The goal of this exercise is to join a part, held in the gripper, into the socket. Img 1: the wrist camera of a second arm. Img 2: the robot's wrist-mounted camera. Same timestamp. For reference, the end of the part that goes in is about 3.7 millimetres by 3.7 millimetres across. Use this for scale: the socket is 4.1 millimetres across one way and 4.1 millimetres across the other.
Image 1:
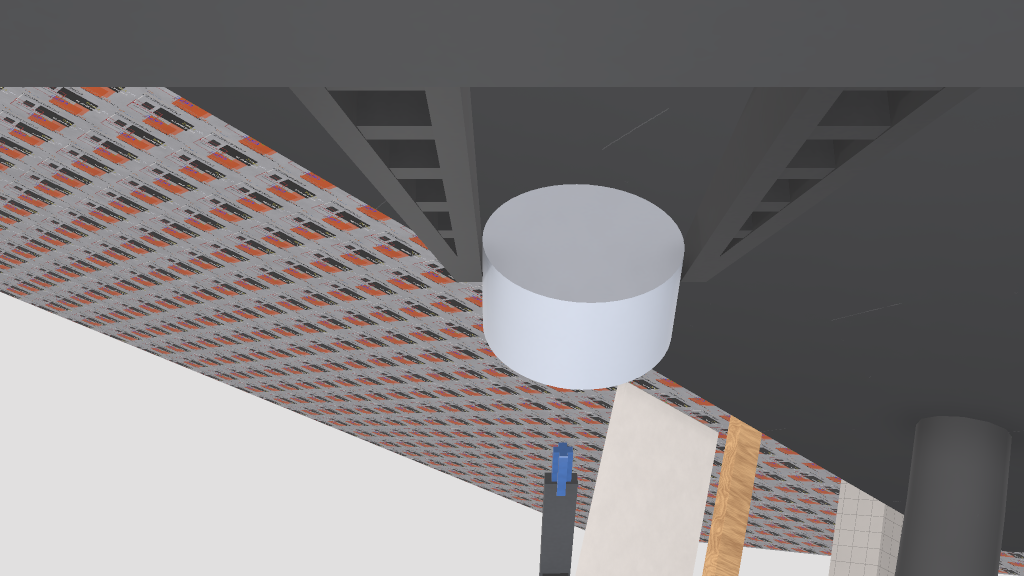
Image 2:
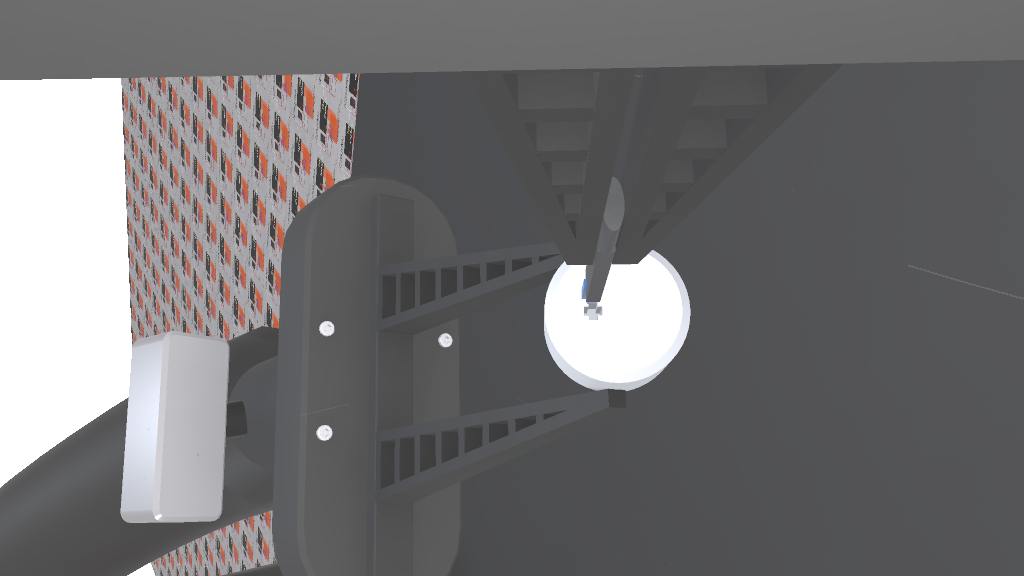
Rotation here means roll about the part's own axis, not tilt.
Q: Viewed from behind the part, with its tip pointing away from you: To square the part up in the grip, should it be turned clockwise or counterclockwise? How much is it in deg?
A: 0°
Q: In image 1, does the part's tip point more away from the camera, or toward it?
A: Toward
